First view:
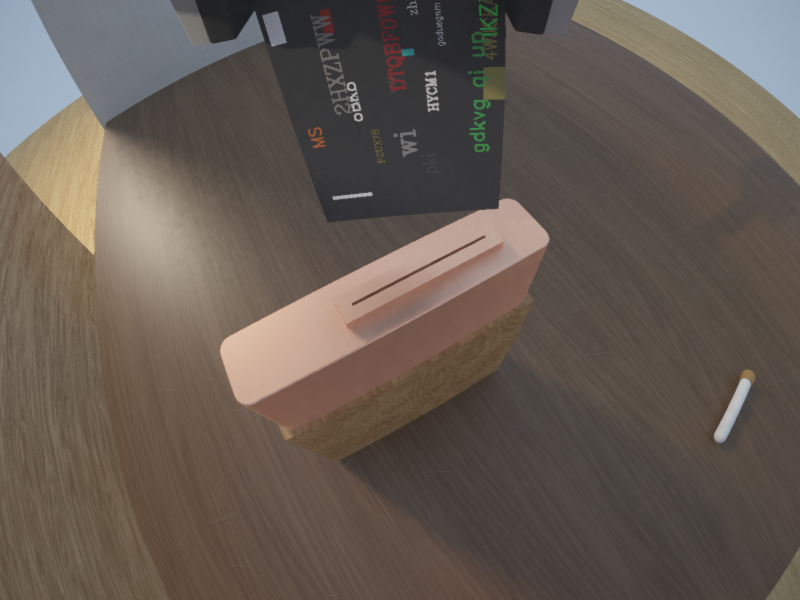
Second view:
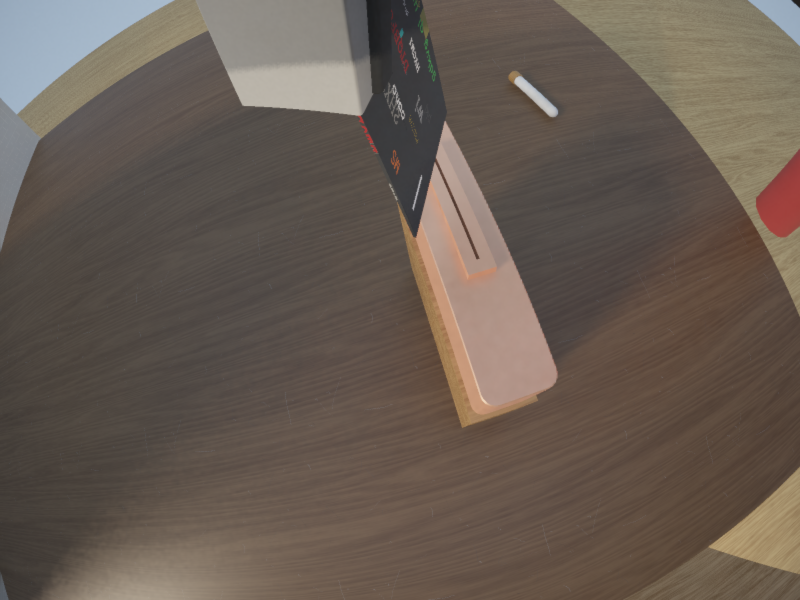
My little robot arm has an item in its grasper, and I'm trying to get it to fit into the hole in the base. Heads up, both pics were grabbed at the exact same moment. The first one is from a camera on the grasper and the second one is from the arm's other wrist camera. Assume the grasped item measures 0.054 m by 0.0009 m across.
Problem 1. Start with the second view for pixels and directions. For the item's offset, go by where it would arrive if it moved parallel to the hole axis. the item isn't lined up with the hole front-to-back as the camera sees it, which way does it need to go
back, away from the camera
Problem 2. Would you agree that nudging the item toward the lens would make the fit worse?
Yes
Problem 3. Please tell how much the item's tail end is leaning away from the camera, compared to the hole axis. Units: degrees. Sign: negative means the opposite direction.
-2
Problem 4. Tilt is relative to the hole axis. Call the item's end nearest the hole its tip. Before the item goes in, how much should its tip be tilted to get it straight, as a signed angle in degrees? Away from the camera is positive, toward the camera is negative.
-2°
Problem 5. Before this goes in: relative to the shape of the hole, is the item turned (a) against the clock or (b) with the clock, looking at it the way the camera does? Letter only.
b
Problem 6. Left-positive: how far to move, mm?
-7.1 mm
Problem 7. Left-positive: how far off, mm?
7.1 mm
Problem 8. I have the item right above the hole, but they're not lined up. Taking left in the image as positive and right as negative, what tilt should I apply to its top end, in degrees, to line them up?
-7°
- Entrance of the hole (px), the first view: (422, 268)
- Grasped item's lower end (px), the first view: (411, 214)
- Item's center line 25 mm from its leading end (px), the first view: (401, 146)
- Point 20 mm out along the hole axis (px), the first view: (421, 232)
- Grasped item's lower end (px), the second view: (432, 168)
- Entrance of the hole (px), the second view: (453, 199)
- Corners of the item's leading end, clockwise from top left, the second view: (444, 115), (446, 115), (417, 234), (414, 233)
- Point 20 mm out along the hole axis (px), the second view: (452, 166)
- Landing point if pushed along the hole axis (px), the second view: (434, 202)
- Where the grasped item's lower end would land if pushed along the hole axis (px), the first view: (413, 253)
